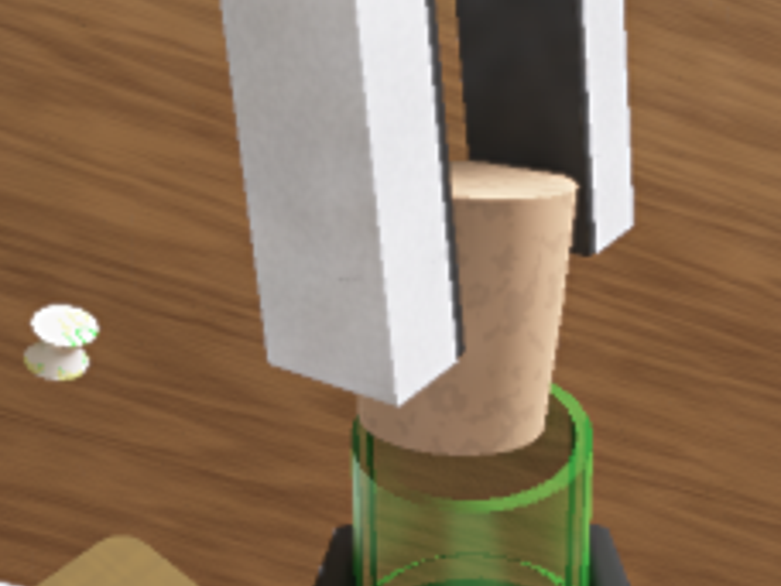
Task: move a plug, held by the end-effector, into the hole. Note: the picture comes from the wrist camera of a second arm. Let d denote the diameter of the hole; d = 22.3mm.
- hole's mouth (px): [471, 430]
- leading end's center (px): [451, 416]
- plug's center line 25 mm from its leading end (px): [466, 178]
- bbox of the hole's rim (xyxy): [367, 372, 576, 500]
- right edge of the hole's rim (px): [576, 430]
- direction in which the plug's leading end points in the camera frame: [-0.06, 1.00, 0.06]
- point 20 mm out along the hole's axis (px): [472, 259]
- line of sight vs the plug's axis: 69°
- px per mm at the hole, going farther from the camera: 5.7
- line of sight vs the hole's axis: 55°
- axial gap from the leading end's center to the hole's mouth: 2.8 mm
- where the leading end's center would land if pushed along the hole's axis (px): [451, 439]
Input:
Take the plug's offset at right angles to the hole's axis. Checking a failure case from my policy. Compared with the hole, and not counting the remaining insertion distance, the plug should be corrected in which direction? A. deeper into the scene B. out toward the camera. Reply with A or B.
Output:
A
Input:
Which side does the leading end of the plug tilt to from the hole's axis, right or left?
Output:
left
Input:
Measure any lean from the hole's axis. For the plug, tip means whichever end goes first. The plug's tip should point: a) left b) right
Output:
b
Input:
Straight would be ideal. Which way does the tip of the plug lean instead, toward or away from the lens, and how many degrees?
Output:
Toward the lens, 14°
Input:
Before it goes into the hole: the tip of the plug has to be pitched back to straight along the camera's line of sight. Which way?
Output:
Away from the lens
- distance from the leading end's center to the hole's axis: 2.7 mm
